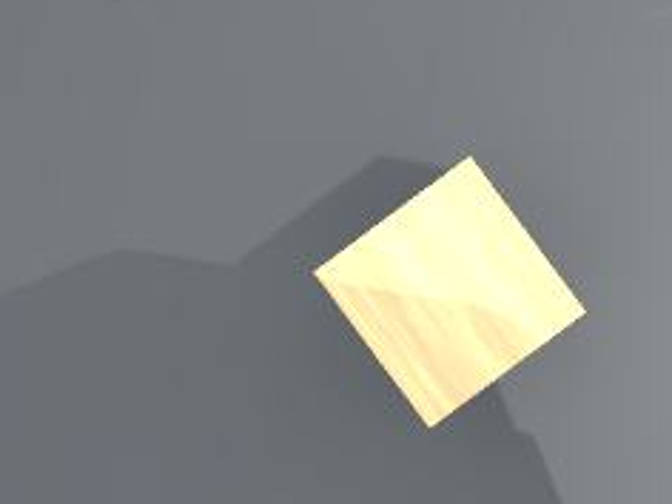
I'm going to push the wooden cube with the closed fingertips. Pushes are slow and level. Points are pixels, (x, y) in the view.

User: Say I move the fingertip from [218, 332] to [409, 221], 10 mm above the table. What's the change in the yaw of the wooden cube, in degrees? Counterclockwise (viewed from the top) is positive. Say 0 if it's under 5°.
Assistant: -36
